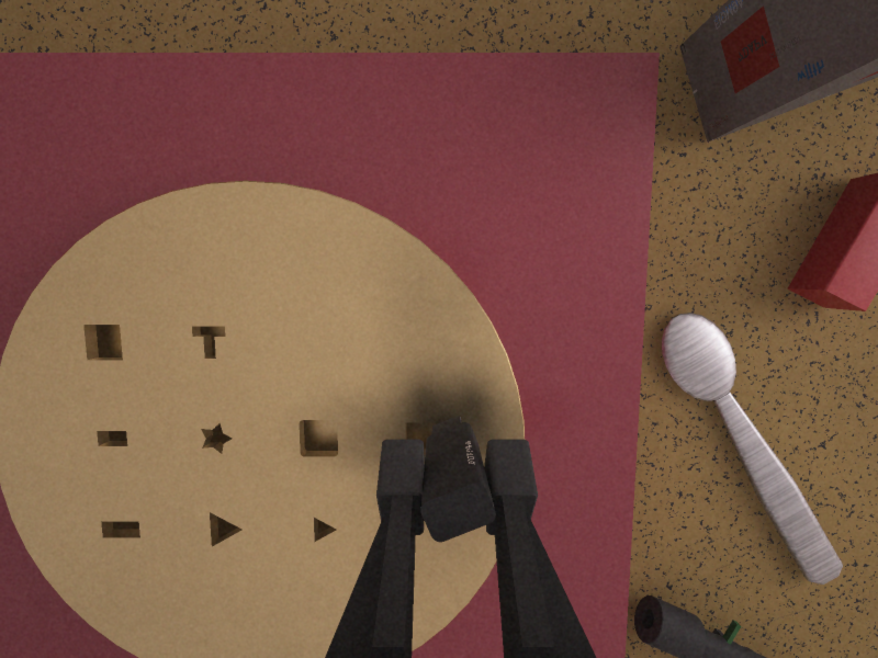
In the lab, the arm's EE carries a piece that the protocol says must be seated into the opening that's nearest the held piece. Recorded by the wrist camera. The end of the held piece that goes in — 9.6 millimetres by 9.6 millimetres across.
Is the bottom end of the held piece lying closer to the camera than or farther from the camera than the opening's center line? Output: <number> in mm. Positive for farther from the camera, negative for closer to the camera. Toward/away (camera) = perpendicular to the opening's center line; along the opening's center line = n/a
-2
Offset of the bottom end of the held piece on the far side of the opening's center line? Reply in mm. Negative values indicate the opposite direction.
-2
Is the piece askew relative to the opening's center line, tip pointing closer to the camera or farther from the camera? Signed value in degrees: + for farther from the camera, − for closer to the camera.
1
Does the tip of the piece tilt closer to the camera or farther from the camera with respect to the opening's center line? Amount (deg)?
farther, 1°
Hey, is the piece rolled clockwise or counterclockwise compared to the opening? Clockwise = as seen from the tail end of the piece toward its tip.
counterclockwise
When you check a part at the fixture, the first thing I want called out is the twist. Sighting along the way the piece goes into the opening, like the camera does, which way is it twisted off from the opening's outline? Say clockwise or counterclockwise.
counterclockwise
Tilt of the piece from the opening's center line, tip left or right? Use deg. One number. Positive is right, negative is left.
0
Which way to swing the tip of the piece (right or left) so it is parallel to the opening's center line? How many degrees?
0°
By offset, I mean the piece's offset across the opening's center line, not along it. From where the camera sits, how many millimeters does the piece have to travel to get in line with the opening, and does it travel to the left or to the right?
10 mm, to the left
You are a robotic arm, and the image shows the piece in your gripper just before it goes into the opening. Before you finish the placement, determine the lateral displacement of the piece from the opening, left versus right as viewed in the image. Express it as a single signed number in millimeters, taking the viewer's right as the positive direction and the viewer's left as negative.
+10 mm
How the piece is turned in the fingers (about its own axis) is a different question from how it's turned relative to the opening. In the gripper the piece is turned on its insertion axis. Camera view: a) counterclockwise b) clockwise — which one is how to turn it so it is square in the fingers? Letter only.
b
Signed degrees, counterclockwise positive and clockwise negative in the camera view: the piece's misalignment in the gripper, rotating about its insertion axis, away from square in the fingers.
22°
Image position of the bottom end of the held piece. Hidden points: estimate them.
[451, 433]
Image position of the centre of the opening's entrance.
[421, 438]
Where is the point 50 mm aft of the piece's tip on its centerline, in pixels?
[458, 508]
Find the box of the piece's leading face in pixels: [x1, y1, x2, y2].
[433, 415, 469, 450]
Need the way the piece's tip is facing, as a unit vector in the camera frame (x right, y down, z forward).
[0.00, -0.10, 1.00]
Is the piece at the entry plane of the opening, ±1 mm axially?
yes
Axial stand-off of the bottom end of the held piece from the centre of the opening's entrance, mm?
0 mm
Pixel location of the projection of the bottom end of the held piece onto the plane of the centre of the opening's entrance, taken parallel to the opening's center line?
[451, 432]
